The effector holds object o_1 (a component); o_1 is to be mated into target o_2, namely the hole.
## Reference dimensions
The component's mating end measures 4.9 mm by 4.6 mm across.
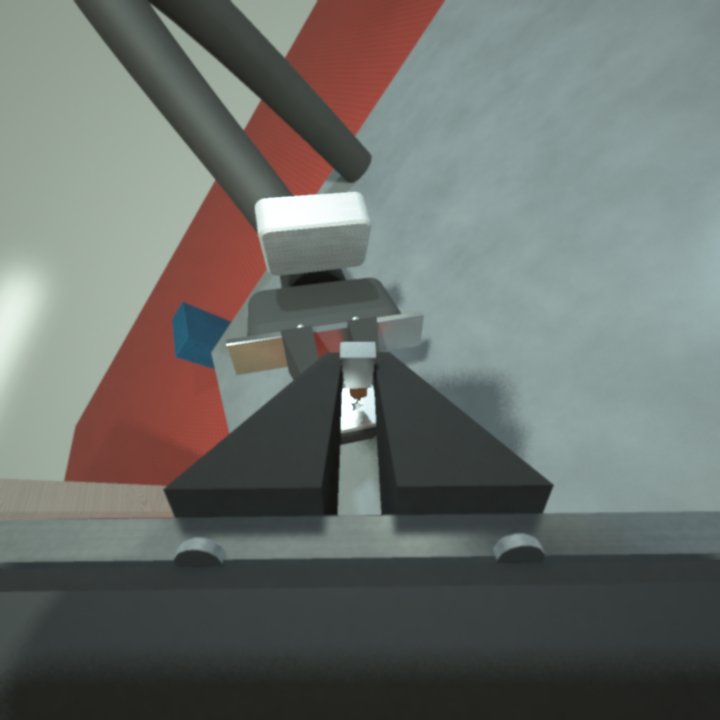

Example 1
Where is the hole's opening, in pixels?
(356, 406)
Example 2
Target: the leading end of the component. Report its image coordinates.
(358, 396)
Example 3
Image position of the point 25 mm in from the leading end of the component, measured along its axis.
(358, 383)
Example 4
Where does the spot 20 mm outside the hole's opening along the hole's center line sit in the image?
(361, 390)
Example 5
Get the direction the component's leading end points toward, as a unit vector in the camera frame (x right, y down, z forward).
[0.00, 0.28, 0.96]
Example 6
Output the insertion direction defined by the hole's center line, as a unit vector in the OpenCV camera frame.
[-0.09, 0.41, 0.91]
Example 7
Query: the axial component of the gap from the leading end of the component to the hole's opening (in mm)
9.0 mm
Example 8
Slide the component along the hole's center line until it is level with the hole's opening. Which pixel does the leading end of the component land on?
(356, 402)
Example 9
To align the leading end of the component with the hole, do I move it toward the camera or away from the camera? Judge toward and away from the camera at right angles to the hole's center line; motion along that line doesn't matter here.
toward
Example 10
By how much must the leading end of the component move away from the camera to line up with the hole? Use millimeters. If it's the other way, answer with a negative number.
-1.3
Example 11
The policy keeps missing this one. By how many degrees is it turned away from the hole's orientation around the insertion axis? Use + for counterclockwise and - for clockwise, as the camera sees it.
-11.7°
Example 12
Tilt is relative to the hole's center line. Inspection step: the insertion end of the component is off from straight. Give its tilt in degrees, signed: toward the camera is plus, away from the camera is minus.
-9.1°
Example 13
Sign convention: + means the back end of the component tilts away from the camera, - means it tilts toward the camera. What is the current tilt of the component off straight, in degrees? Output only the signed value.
-9.1
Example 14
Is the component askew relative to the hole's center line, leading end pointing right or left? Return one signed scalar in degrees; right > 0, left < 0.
2.9
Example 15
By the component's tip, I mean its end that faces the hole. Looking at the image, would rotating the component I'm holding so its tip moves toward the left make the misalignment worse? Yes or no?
No
